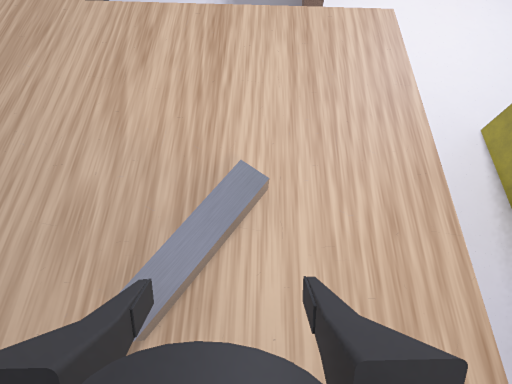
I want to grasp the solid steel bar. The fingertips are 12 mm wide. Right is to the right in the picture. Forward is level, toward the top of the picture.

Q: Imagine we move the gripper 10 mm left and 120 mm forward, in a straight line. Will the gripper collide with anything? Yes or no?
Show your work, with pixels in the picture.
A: Path of the gripper's tip: (228, 289) to (220, 84)
Height above the table: 98 mm to 98 mm
Nothing is in the way.
Answer: No
